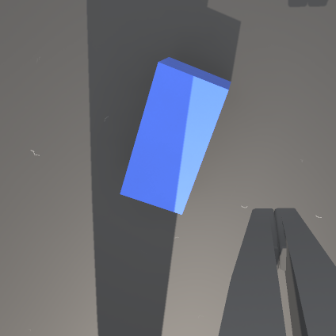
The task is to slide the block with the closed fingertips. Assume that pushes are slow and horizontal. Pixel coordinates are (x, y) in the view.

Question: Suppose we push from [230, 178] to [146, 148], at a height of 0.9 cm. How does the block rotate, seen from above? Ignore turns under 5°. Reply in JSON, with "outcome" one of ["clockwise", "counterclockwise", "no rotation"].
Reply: {"outcome": "clockwise"}
